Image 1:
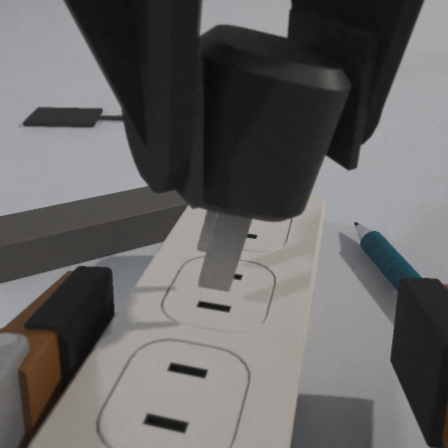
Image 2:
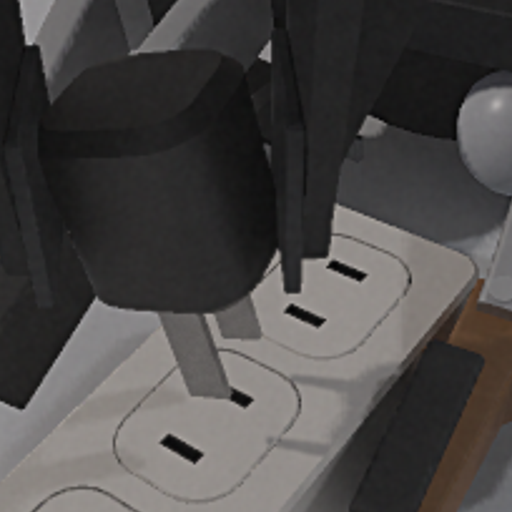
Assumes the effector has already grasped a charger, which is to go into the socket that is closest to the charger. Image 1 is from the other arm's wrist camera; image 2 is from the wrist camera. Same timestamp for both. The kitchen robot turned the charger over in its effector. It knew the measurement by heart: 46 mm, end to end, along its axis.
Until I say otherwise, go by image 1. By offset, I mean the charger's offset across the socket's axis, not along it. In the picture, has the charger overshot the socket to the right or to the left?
It has overshot to the left.

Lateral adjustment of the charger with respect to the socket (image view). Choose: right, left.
Right

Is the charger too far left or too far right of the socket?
left

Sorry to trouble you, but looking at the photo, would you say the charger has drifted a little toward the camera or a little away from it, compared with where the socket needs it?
toward

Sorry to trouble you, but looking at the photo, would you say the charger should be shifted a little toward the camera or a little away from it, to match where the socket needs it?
away

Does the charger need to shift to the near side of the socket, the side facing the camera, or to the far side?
far

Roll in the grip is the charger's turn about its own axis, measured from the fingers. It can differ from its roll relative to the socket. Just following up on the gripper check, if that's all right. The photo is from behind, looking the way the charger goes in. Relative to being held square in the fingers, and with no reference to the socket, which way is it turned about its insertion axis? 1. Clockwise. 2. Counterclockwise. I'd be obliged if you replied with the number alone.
1

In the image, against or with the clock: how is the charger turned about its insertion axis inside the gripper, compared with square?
with the clock

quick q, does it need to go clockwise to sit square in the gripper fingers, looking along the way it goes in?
no

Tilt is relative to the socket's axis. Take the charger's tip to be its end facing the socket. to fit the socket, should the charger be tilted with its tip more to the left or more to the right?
right

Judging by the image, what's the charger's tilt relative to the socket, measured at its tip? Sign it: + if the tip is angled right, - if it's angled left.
-11.9°

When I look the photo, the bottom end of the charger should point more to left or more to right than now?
right

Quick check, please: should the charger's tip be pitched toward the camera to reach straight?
Yes

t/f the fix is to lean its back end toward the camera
false

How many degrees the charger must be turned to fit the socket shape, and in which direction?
16.2° clockwise
